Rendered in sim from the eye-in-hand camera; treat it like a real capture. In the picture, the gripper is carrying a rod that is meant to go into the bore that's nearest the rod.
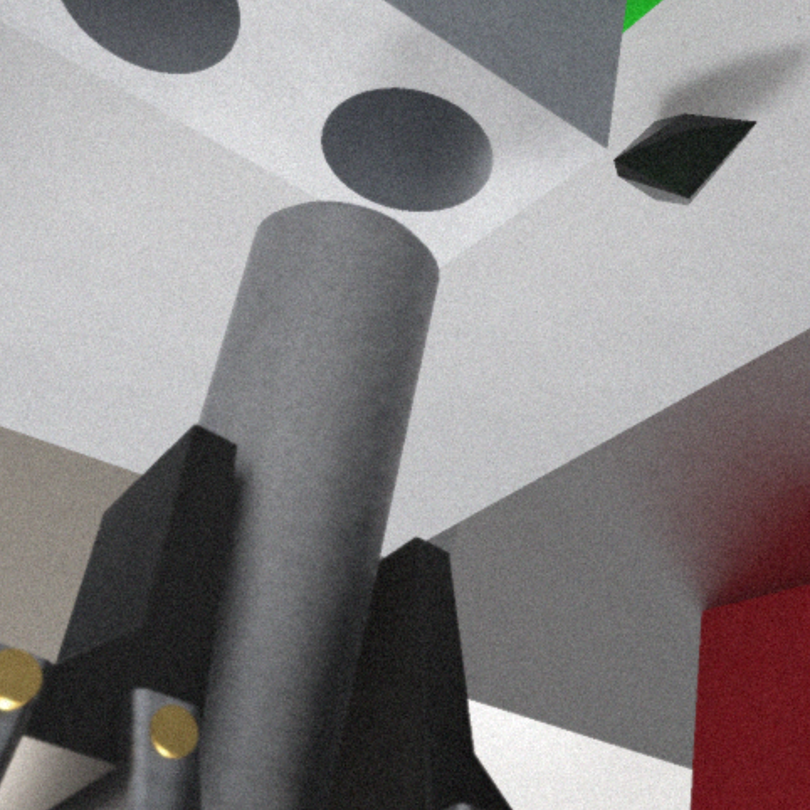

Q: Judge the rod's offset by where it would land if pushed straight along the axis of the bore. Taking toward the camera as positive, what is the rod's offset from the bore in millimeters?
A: 3 mm
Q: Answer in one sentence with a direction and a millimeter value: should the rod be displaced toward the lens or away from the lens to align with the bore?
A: It should be displaced 3 mm away from the lens.
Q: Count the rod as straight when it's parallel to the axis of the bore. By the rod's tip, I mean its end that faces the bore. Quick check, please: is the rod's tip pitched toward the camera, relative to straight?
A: Yes
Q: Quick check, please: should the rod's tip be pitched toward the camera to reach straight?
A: No
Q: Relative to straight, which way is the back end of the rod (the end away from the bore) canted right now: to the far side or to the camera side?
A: Far side
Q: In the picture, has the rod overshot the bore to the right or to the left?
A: It has overshot to the left.
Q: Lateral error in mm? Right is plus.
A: -5 mm
